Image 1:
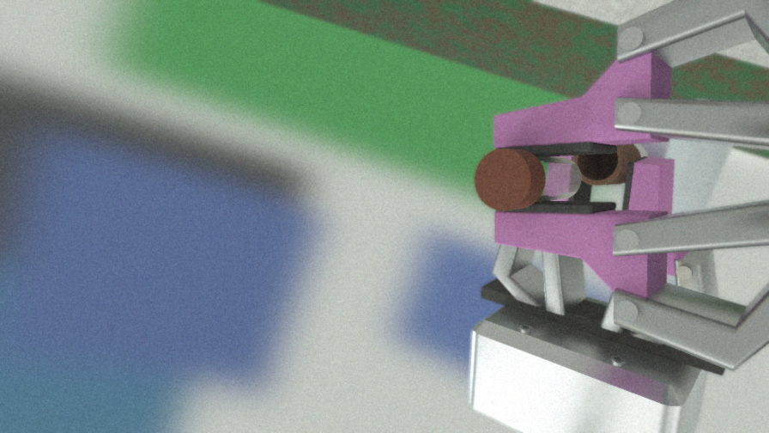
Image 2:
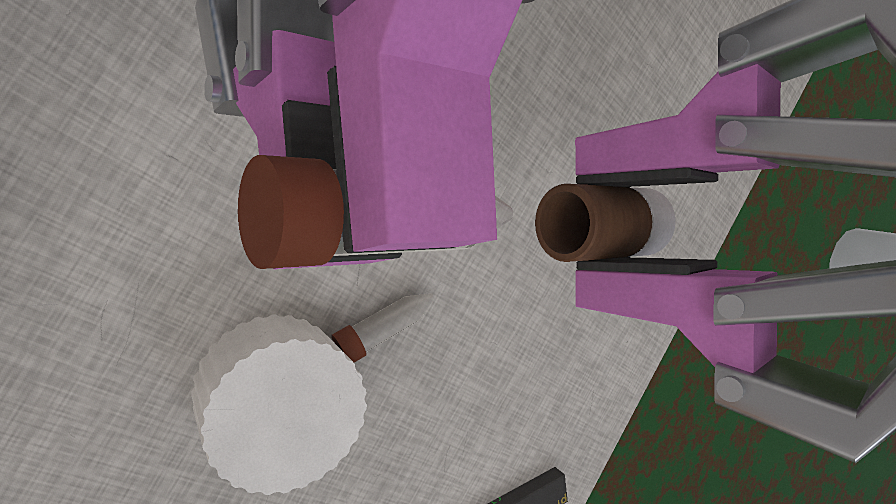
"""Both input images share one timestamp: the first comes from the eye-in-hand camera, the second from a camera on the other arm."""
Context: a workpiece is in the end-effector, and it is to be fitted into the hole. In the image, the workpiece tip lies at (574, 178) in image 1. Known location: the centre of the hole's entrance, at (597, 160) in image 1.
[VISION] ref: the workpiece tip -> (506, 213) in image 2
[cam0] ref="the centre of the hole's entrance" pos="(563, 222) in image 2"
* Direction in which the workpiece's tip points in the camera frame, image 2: [0.76, -0.04, 0.65]
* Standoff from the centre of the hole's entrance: 0.023 m
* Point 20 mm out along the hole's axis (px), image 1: (575, 159)

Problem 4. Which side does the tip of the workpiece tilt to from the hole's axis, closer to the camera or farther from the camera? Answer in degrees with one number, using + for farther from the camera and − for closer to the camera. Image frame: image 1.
0.0
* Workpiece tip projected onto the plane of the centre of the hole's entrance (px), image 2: (585, 213)
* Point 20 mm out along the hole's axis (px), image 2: (498, 223)
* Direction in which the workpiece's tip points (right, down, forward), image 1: [0.66, -0.06, 0.75]
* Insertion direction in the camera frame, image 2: [0.76, -0.04, 0.65]
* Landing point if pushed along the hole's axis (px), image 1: (600, 177)
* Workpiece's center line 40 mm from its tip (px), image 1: (513, 179)

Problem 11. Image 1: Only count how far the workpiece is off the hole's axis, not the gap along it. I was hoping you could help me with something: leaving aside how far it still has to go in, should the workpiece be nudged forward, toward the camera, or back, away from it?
back

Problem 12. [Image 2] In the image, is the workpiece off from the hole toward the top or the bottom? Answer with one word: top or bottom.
top

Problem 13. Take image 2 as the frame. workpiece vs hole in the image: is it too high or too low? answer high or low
high
